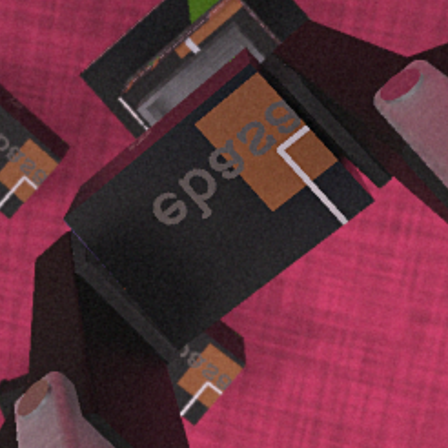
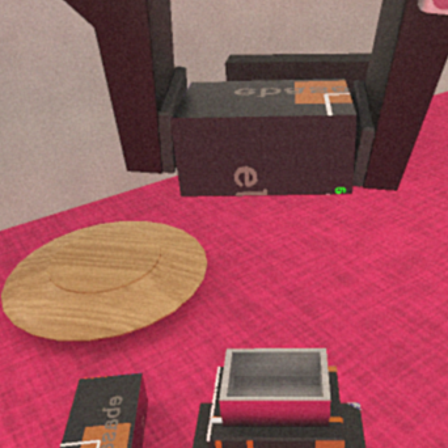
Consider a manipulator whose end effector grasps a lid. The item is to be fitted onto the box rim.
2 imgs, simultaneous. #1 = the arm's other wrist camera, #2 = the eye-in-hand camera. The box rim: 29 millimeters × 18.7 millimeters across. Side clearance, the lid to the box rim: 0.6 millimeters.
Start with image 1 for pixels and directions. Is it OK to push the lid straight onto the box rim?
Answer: Yes. It's lined up and straight, so push it straight on.
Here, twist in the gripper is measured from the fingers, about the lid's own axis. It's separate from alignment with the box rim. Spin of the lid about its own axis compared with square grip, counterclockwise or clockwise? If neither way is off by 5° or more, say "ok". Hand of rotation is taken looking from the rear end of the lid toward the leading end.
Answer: ok
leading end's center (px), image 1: [213, 176]
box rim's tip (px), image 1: [213, 100]
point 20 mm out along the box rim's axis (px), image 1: [213, 119]
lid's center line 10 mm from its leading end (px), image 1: [213, 196]
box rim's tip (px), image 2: [275, 373]
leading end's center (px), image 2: [268, 171]
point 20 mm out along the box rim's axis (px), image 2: [273, 317]
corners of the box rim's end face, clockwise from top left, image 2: [226, 348], [326, 348], [330, 400], [219, 400]
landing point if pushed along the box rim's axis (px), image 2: [275, 372]
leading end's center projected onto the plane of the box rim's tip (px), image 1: [212, 99]
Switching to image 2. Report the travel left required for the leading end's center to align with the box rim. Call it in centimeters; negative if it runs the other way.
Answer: -0.01
